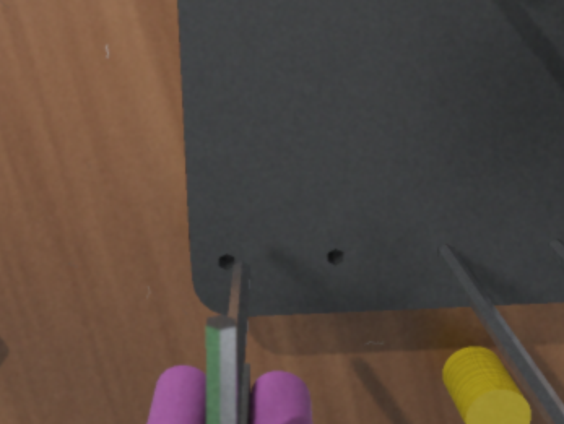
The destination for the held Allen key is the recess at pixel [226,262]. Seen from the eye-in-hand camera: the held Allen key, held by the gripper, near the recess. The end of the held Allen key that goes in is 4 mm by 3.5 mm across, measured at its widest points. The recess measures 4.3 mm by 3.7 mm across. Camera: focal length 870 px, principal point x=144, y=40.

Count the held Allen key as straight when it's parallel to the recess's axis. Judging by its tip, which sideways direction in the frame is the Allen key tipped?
Right
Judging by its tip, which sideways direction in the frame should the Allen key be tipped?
Left
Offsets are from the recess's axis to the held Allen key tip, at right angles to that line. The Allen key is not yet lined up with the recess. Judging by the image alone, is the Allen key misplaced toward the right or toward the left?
Toward the right
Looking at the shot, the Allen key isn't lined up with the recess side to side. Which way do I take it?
Left
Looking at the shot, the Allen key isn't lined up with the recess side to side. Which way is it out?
Right
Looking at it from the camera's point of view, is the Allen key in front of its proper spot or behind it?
front
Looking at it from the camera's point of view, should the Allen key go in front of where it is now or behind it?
behind
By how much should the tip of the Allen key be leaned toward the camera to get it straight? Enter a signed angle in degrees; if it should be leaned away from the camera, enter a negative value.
6.0°
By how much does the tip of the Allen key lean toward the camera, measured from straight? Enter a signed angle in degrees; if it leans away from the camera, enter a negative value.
-6.0°
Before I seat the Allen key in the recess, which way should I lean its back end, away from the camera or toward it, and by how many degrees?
Away from the camera, by 6.0 degrees.
